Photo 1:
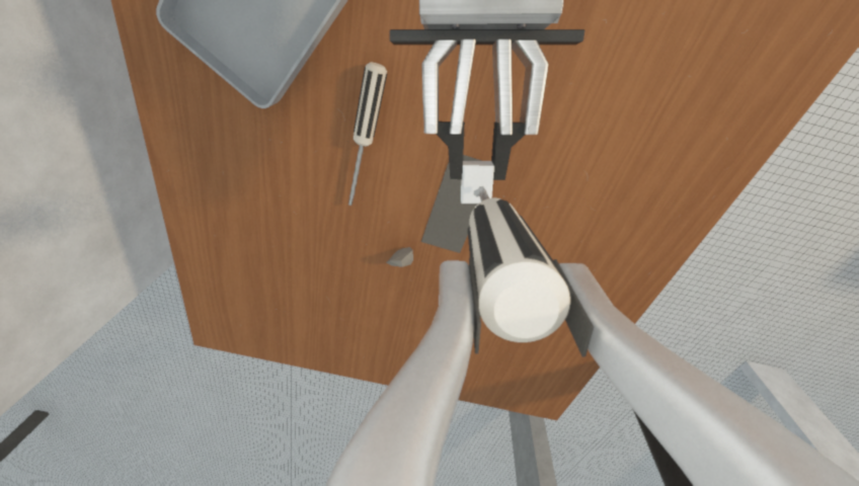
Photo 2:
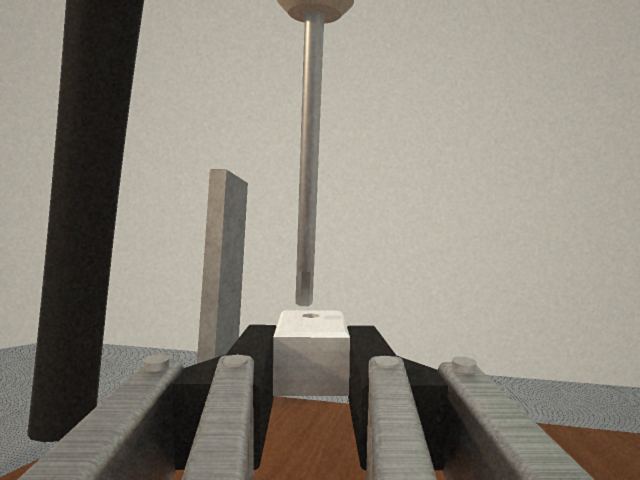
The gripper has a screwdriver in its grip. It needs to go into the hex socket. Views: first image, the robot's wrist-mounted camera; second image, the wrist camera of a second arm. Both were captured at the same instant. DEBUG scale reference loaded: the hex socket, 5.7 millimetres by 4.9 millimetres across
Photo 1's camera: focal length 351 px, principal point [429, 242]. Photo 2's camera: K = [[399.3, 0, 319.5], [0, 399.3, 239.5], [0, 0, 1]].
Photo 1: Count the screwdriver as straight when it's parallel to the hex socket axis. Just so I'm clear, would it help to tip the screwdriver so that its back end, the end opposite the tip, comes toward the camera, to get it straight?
No
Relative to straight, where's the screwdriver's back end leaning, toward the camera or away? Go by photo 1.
It's leaning toward the camera.
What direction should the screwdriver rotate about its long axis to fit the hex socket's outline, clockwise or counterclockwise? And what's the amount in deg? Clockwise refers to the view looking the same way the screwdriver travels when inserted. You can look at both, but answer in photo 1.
Unclear from this view: somewhere between 3.0 degrees clockwise and 30.0 degrees counterclockwise. I'd look again from closer, or from another side.
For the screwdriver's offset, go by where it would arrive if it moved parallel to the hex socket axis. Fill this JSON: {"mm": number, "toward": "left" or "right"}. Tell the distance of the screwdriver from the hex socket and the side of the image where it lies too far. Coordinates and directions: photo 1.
{"mm": 3.1, "toward": "right"}
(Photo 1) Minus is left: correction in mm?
-3.1 mm
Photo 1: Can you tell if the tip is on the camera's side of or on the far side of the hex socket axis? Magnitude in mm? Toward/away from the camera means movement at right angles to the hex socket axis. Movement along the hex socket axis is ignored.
2.7 mm to the camera's side
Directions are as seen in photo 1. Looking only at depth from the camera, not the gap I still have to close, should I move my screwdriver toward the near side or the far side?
Toward the far side.
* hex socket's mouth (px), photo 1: [477, 193]
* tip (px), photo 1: [481, 189]
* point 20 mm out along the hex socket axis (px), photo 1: [479, 202]
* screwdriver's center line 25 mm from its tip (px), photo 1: [484, 197]
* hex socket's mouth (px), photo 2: [311, 315]
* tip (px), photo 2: [303, 304]
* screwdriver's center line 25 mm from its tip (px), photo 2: [307, 215]
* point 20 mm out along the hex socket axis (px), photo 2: [311, 246]
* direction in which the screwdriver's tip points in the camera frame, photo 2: [-0.04, 0.98, 0.17]
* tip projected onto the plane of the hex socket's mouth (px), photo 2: [303, 318]
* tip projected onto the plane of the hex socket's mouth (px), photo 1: [480, 187]
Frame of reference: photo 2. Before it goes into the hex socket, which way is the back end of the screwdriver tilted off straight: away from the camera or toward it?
The back end is tilted 6.1° toward the camera.
